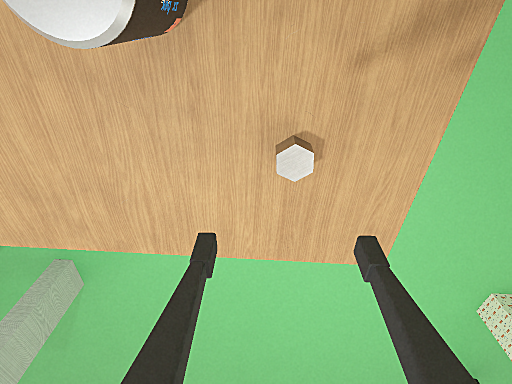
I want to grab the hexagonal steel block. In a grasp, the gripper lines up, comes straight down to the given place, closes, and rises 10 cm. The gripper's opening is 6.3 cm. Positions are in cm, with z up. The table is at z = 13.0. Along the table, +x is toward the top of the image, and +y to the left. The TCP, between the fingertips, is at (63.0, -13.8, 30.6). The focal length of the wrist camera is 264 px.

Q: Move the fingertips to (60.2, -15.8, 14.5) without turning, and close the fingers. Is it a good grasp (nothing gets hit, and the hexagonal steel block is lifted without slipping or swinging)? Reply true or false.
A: true

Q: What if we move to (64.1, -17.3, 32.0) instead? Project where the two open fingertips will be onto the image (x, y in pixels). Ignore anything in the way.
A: (299, 248) and (463, 251)

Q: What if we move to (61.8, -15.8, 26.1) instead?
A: (262, 205) and (363, 206)

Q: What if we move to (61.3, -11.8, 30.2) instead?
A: (183, 258) and (306, 261)

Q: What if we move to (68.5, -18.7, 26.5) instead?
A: (325, 97) and (461, 98)

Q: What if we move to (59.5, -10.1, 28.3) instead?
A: (167, 254) and (269, 256)

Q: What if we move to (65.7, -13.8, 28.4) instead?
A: (219, 167) and (353, 168)

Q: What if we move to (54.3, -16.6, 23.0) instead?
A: (270, 251) and (343, 253)

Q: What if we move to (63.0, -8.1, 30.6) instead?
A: (95, 238) and (230, 241)
